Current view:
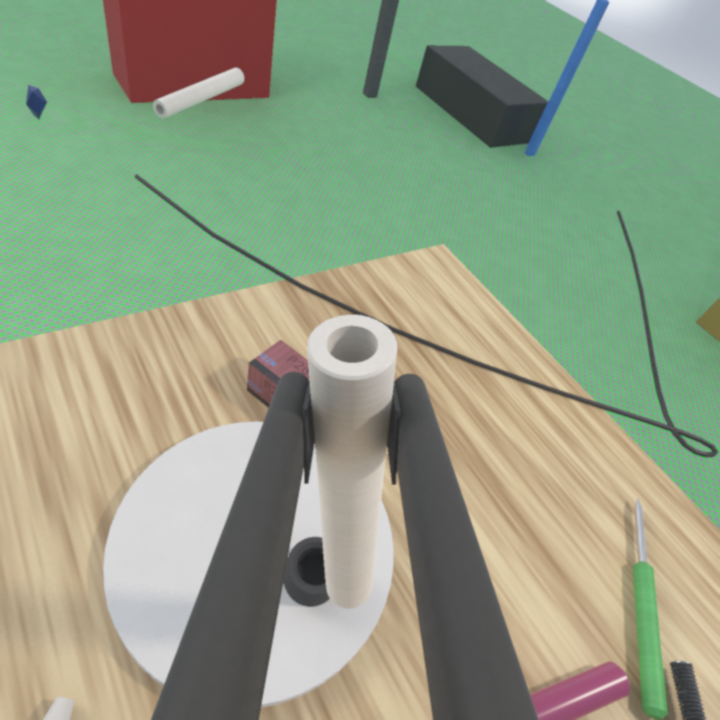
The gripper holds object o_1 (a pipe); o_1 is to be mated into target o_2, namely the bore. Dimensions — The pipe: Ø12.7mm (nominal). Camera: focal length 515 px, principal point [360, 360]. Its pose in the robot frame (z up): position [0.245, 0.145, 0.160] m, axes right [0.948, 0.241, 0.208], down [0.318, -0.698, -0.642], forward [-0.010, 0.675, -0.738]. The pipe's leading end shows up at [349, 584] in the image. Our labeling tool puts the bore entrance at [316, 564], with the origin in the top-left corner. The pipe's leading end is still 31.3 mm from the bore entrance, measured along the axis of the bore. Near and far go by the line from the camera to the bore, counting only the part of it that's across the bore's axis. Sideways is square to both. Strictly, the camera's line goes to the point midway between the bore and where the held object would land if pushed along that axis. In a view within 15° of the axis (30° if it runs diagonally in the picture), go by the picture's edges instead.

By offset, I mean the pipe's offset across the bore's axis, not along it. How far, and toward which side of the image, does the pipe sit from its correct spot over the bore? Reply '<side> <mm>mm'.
right 11.6mm
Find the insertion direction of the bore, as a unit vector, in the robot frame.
[0.00, 0.00, -1.00]
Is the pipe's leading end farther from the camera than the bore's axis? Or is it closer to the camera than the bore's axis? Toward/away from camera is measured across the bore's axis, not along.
closer
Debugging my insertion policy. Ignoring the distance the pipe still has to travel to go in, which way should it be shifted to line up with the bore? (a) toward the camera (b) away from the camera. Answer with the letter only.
b
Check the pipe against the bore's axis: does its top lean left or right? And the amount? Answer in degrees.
left, 10 deg
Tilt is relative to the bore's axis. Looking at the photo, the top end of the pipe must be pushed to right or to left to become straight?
right
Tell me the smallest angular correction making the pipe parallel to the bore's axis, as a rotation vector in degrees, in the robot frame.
[-1, 11, 0]
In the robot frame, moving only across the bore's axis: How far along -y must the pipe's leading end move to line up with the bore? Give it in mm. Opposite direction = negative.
-14.0
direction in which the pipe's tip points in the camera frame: [-0.02, 0.67, 0.74]
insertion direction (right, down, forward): [-0.21, 0.64, 0.74]
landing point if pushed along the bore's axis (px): [330, 615]
